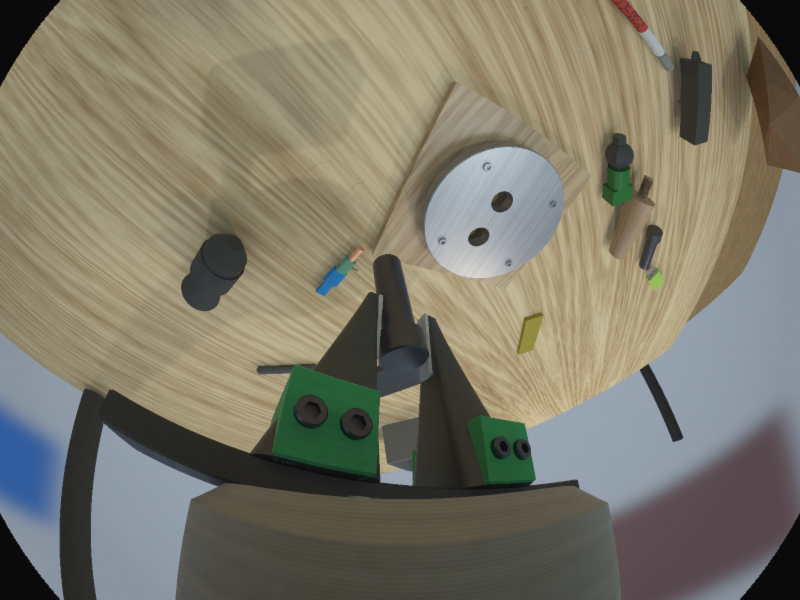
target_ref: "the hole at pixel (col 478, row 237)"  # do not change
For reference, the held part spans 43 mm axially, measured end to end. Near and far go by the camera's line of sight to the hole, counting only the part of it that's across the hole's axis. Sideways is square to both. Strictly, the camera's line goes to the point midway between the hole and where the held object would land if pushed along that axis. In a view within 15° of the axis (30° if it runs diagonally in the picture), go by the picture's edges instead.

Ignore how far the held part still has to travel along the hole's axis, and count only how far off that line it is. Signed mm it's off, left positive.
42.1 mm
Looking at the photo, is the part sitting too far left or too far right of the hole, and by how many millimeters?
Too far left, 42.1 mm
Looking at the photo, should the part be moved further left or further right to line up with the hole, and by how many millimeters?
Further right, 42.1 mm
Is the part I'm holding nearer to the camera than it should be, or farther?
It's nearer than it should be.
